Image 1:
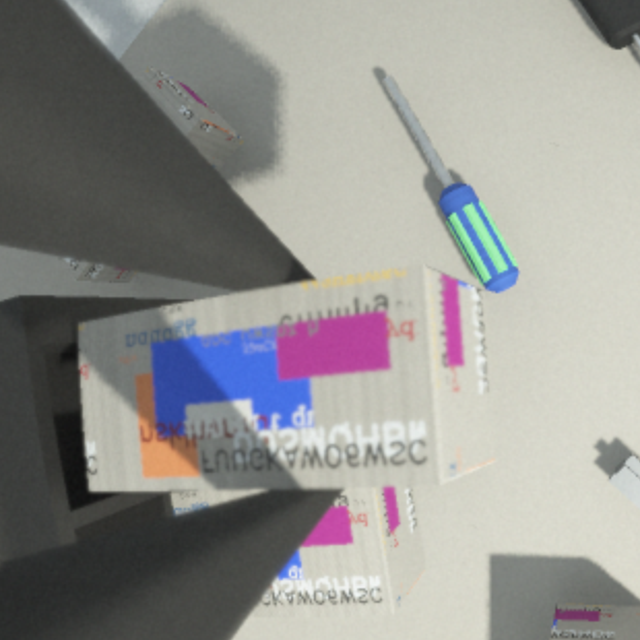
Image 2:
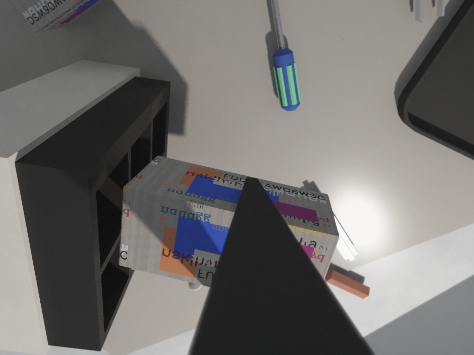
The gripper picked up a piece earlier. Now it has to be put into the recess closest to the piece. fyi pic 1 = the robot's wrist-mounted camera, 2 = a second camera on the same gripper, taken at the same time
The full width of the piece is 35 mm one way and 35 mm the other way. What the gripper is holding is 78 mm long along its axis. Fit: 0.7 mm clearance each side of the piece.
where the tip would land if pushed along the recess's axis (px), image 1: (102, 409)
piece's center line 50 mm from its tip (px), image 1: (326, 386)
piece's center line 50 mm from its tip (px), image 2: (254, 233)
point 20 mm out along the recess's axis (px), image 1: (173, 408)
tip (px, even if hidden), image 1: (135, 404)
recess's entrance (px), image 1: (105, 418)
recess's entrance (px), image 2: (115, 206)
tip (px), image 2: (138, 206)
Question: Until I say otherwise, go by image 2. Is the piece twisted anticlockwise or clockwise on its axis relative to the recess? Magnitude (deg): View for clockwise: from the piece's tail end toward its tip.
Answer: clockwise, 5°
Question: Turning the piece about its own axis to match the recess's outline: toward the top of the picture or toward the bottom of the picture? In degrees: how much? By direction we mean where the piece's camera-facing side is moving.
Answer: down, 5°
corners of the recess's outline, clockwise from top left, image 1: (42, 344), (137, 338), (159, 479), (70, 512)
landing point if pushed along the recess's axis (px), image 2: (114, 203)
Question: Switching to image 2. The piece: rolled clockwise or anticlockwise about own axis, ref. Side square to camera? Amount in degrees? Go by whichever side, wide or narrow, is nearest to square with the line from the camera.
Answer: anticlockwise, 32°
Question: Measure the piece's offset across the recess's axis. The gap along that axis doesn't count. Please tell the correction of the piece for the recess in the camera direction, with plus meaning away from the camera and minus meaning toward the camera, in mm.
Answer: +1.7 mm
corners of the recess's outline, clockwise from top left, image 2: (128, 150), (128, 217), (100, 268), (95, 192)
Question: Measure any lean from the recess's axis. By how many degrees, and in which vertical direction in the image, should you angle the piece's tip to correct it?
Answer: 5° down
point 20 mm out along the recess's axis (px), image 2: (162, 213)
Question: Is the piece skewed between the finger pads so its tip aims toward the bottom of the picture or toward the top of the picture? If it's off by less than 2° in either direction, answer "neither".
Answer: up
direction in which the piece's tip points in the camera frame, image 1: [-0.95, 0.07, 0.31]
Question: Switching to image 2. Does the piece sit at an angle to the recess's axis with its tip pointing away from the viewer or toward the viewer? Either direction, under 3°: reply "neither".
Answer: away
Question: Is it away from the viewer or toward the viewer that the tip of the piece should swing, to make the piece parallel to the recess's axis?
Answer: toward
